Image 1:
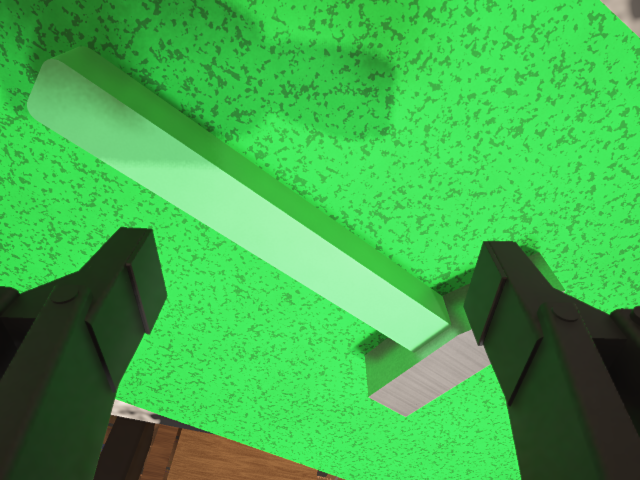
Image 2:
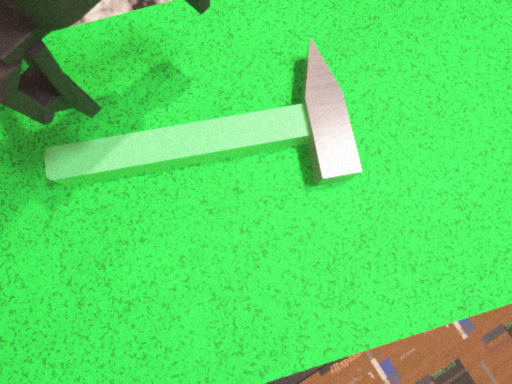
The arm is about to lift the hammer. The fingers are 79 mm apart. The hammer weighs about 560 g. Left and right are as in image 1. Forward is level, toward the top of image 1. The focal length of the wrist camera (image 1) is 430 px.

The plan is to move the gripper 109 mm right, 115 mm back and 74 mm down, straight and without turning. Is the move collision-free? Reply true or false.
false

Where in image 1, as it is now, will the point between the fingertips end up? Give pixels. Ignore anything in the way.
[520, 350]

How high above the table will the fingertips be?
6 mm
